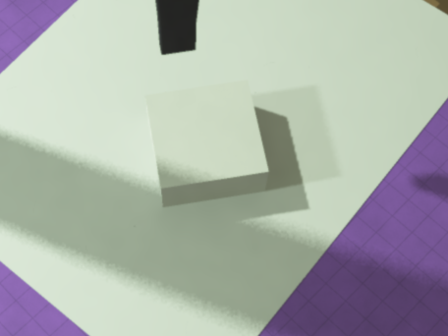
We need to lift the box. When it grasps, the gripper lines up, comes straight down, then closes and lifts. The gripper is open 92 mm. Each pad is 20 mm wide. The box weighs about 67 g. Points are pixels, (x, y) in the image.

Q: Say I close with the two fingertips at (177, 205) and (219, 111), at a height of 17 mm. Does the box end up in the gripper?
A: No.
